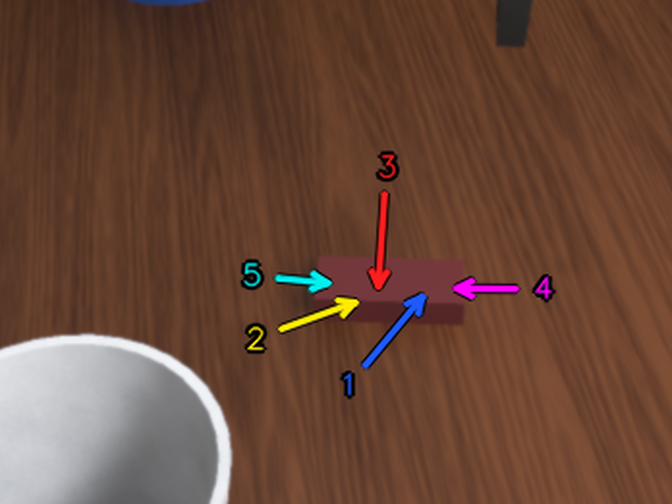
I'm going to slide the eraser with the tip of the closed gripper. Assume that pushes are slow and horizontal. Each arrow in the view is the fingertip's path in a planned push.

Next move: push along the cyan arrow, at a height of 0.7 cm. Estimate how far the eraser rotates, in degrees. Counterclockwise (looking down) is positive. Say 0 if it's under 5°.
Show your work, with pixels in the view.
The push goes from [278, 278] to [327, 283].
In the view, it goes mostly right.
The center of mass is at [390, 290].
The push's line passes through the center of mass.
Pushing right, through the center of mass, slides it with almost no turn.
Answer: 0
